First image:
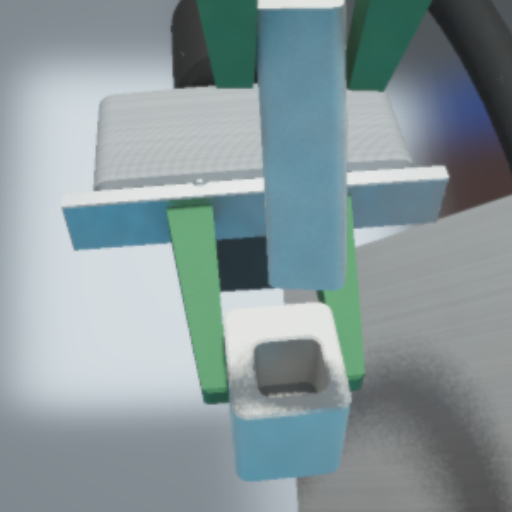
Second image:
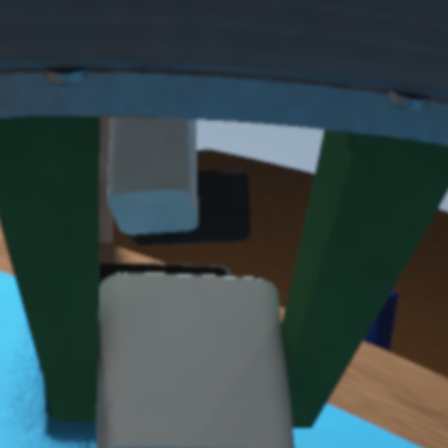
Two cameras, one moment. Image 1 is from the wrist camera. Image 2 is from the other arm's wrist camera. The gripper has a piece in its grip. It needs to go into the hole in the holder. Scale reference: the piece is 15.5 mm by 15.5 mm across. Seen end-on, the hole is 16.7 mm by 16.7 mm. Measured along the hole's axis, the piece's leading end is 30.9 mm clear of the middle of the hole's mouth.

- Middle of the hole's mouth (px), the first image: [290, 365]
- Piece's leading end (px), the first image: [308, 269]
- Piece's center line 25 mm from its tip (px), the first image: [306, 158]
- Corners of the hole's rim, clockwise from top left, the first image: [251, 341], [319, 335], [330, 390], [259, 397]
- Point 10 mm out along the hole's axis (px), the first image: [291, 338]
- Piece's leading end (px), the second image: [153, 212]
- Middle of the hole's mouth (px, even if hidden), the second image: [174, 346]
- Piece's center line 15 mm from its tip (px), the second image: [154, 150]
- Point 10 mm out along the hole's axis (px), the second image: [173, 301]
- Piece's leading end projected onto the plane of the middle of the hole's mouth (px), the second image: [156, 342]
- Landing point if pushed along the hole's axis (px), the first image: [302, 360]
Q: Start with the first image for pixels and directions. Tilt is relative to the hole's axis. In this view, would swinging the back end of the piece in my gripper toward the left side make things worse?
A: Yes
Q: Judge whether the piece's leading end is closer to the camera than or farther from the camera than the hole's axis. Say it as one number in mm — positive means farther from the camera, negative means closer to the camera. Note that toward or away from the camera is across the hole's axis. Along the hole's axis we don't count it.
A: 1.8
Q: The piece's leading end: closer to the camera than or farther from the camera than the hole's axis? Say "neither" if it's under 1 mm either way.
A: Farther
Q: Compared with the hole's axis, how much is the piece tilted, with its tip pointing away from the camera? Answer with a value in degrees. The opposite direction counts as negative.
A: -13
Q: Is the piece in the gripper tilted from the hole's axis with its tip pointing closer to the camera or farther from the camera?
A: Closer
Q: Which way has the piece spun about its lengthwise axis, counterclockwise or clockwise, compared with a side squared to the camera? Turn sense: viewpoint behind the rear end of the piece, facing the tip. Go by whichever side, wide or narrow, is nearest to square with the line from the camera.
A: Clockwise
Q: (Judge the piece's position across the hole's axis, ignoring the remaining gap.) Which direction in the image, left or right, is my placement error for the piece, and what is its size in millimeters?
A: Right, 2.9 mm
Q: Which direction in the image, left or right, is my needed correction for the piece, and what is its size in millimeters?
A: Left, 2.9 mm
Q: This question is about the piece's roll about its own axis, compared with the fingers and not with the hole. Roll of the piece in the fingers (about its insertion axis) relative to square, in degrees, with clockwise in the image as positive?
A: 10°
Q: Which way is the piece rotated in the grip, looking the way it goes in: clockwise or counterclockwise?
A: clockwise
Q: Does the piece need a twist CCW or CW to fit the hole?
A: It needs a 14° twist CCW.
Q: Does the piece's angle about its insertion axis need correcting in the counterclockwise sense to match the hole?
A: Yes.
